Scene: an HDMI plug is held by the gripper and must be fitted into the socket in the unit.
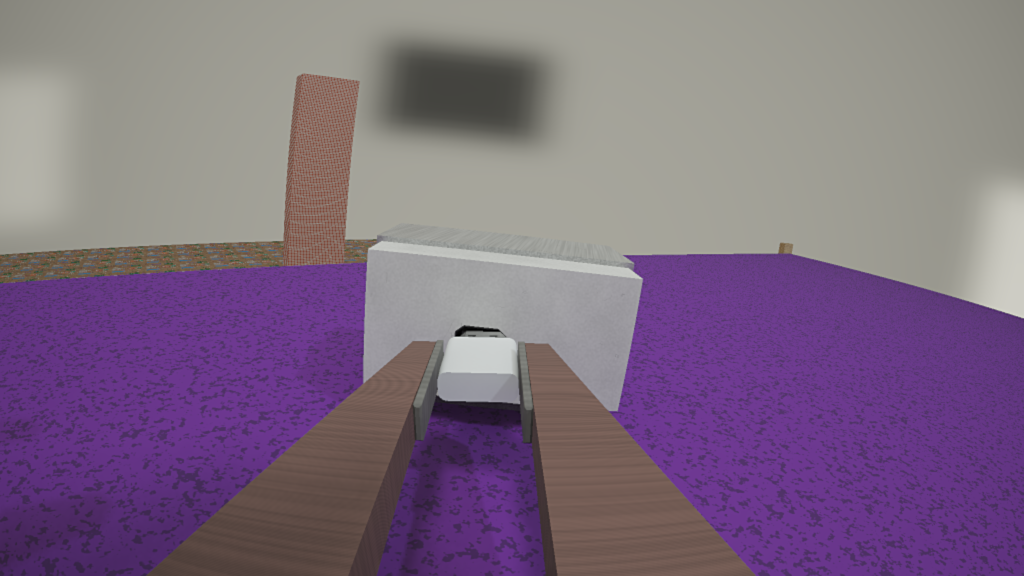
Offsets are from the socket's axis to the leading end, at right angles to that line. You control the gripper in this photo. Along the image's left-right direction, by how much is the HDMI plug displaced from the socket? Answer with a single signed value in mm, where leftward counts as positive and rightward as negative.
-0.9 mm
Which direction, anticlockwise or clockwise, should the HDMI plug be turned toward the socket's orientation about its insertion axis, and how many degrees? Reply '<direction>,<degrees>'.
clockwise,5.3
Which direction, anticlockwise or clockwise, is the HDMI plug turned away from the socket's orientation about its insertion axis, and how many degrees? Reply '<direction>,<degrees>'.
anticlockwise,5.3
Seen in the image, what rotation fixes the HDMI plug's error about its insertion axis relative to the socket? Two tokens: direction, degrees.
clockwise 5.3
